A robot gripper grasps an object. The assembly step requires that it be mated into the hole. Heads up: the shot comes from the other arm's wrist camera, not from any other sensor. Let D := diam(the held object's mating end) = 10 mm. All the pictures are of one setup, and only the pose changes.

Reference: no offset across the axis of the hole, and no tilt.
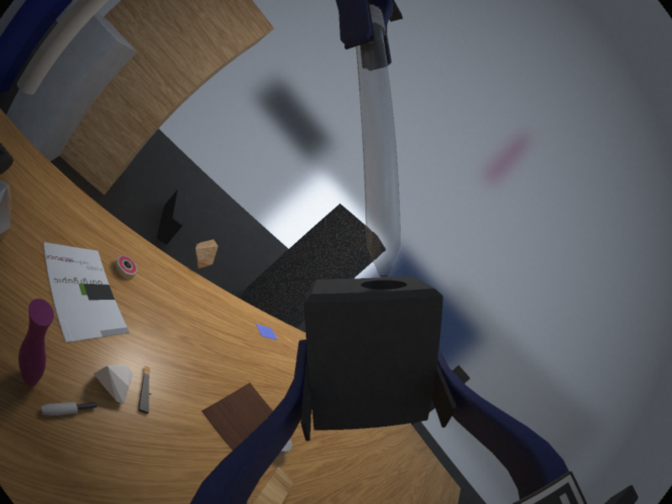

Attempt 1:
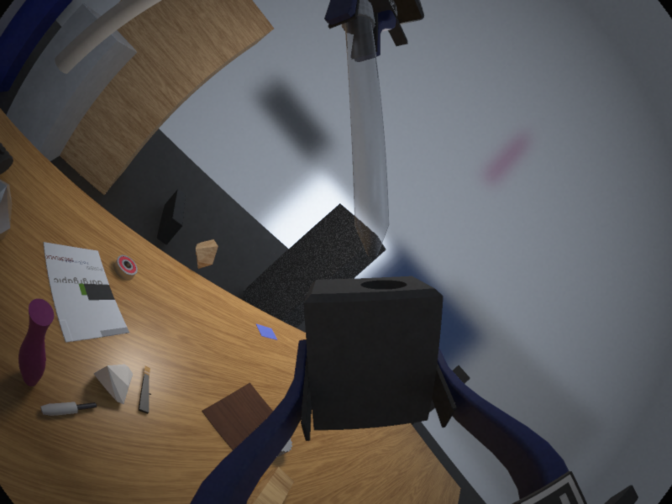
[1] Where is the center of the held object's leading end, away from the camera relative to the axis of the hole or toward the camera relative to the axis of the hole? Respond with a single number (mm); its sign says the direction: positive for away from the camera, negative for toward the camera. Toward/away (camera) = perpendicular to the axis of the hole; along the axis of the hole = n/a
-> 0.1

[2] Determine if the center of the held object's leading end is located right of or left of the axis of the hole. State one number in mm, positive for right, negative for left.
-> -3.2

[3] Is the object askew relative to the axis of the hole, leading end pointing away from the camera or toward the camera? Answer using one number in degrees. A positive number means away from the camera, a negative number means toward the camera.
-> 0
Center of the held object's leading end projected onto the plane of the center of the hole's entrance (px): [372, 284]

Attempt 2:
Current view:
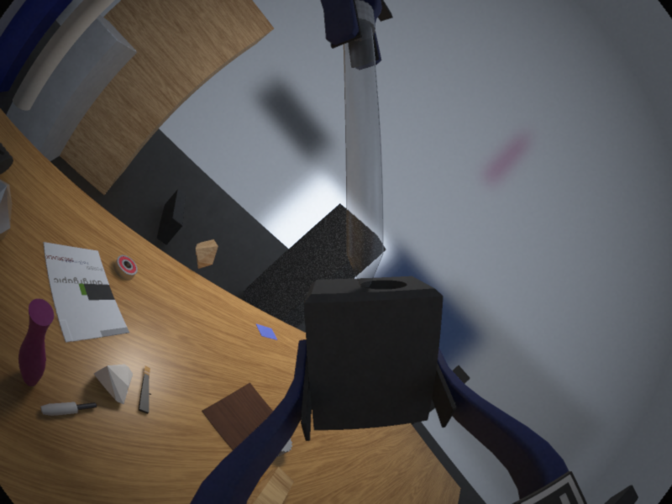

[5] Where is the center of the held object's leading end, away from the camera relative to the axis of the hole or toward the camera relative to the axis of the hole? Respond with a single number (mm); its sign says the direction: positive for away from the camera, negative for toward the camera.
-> -4.7

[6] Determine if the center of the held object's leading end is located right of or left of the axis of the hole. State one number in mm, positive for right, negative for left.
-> -5.4

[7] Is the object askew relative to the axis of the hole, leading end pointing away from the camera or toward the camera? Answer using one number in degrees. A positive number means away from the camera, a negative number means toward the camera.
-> 0
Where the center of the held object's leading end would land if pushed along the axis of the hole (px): [364, 287]

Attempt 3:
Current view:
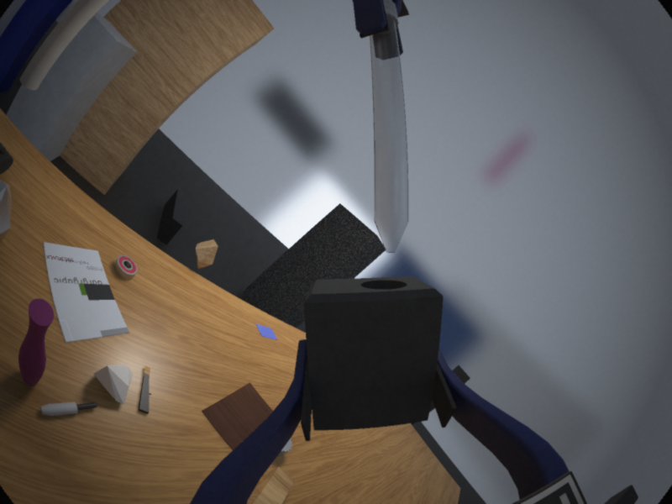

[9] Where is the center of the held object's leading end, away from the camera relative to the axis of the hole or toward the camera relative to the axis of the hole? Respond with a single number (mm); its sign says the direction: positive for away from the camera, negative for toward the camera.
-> -0.1

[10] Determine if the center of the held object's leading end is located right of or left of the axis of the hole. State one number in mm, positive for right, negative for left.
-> 2.0

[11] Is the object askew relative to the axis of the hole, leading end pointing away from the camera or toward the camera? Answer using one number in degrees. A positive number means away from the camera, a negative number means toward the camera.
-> -1
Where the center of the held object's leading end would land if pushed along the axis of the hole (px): [390, 284]

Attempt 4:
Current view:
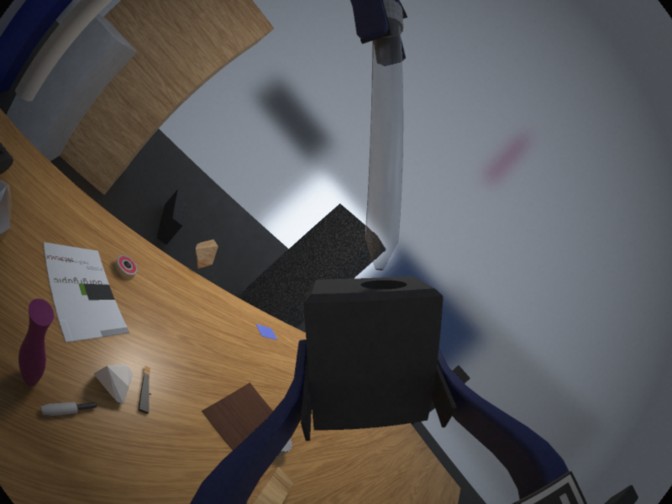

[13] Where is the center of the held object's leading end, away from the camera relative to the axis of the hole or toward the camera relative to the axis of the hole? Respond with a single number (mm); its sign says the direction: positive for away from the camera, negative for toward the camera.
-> 1.9

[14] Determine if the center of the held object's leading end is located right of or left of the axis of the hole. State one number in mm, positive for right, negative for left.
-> -1.3

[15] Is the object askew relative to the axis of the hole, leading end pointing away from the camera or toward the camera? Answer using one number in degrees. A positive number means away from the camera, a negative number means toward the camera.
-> 2
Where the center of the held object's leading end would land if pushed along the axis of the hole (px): [379, 283]

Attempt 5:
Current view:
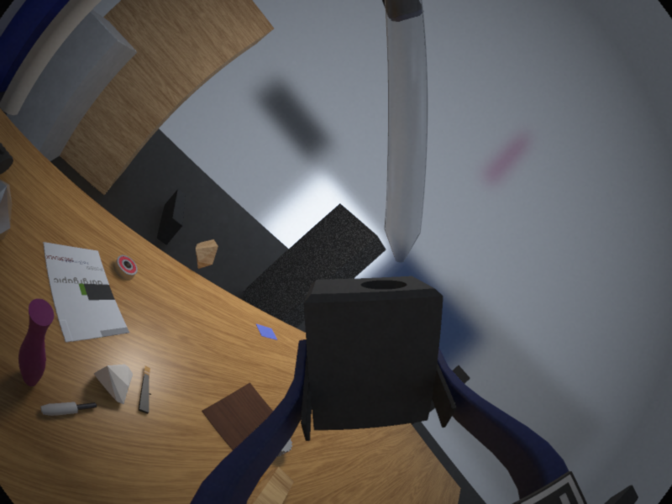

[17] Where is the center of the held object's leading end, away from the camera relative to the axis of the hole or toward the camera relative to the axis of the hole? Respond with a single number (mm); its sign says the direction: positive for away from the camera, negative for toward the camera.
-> -1.3

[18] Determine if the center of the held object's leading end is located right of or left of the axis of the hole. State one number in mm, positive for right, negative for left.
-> 4.6

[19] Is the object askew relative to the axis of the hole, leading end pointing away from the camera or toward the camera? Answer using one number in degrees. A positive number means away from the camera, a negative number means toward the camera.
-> 18
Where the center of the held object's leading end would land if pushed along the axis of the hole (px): [399, 285]

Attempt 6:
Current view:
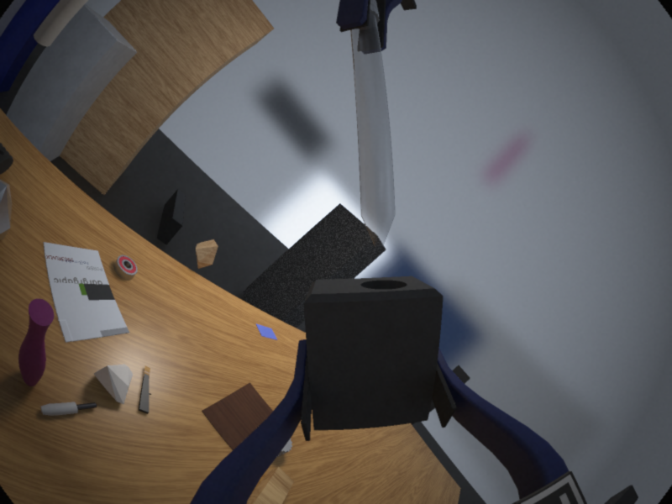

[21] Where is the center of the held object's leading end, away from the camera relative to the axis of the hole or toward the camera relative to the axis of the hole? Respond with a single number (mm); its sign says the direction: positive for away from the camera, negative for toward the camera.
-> 0.4

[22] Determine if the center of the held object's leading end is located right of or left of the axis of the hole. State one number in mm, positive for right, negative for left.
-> -1.4

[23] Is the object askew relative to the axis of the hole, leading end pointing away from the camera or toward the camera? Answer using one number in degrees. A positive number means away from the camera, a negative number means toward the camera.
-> 0
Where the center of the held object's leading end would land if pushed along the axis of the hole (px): [379, 284]
